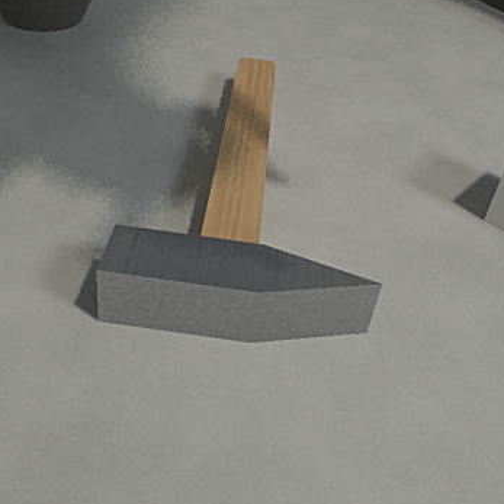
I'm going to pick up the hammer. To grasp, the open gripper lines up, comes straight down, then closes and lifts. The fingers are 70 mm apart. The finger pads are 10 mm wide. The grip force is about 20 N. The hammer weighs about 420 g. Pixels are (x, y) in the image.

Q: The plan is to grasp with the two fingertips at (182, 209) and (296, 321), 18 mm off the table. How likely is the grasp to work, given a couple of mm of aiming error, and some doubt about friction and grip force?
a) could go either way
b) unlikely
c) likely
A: c
